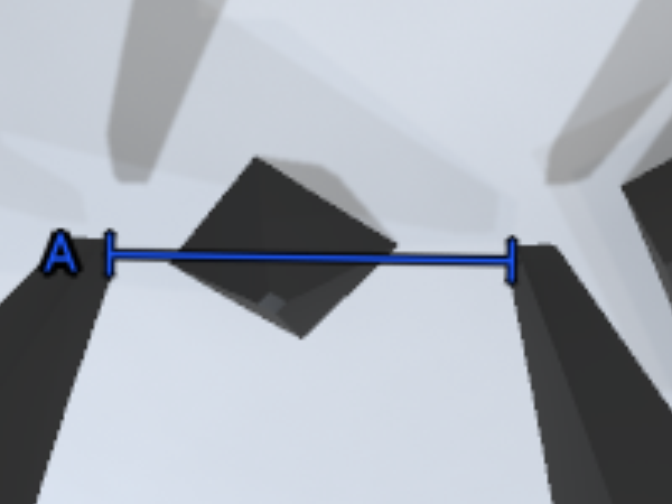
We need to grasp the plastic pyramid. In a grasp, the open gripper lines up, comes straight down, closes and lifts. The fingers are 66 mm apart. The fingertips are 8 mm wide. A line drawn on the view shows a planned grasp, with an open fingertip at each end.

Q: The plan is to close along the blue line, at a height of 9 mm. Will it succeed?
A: No.
